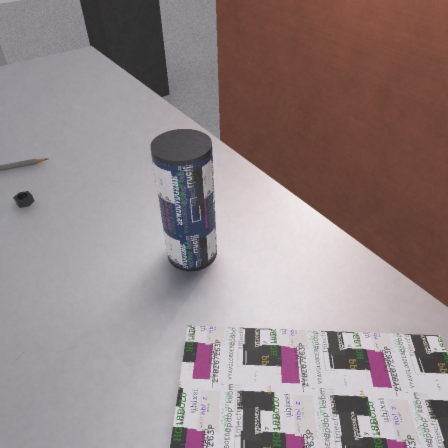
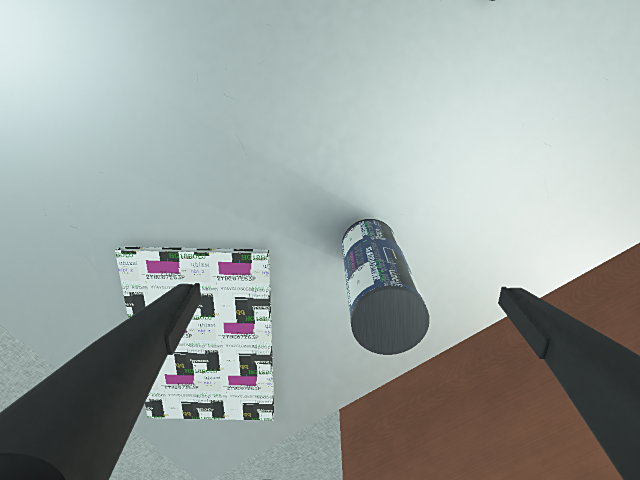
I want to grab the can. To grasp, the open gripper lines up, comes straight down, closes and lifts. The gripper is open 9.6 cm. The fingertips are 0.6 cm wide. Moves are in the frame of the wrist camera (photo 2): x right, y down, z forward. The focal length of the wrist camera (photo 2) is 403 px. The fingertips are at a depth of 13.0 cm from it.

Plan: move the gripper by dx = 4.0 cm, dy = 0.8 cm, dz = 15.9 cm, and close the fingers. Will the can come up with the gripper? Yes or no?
No

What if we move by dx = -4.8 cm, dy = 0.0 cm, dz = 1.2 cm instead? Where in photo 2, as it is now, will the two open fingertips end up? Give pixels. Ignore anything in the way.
(72, 287) and (346, 290)

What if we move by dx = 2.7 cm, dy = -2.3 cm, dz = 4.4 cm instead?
(293, 225) and (516, 227)

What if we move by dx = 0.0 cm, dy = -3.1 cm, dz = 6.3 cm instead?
(239, 209) and (440, 211)

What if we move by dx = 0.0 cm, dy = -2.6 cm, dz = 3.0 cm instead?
(223, 217) and (465, 219)

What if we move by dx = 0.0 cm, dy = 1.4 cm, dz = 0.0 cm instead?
(200, 336) and (499, 339)

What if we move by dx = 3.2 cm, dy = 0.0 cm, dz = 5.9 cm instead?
(306, 275) and (511, 277)

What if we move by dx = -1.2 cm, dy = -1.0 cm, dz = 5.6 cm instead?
(211, 255) and (419, 257)

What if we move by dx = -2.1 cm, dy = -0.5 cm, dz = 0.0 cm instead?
(135, 275) and (433, 278)
